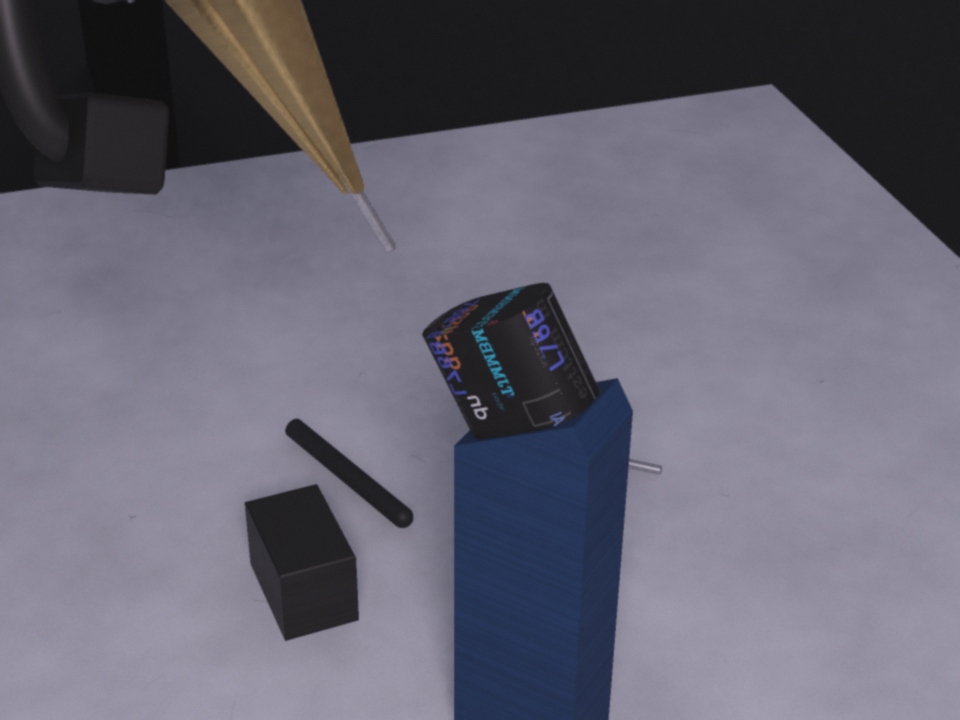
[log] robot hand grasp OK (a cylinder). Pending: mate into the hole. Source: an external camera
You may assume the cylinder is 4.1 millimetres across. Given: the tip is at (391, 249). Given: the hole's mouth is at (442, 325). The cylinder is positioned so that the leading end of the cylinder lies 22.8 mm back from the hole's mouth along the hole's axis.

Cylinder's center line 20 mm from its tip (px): (359, 196)
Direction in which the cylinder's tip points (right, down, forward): [0.47, 0.78, 0.41]
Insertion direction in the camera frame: [0.42, 0.86, 0.29]
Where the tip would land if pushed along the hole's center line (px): (423, 313)

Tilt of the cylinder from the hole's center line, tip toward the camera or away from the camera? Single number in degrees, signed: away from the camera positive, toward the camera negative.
7

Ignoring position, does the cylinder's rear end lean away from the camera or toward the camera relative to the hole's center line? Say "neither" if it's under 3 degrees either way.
Toward

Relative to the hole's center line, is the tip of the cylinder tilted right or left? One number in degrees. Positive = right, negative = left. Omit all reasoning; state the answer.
5

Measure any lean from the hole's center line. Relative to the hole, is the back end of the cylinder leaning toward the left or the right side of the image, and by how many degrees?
Toward the left side, 5 degrees

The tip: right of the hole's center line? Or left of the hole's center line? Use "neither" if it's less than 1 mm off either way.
Left

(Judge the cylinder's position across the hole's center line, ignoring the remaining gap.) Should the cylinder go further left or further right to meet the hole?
right

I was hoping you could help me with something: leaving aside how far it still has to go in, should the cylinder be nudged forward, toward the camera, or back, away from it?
forward

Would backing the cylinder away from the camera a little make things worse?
Yes
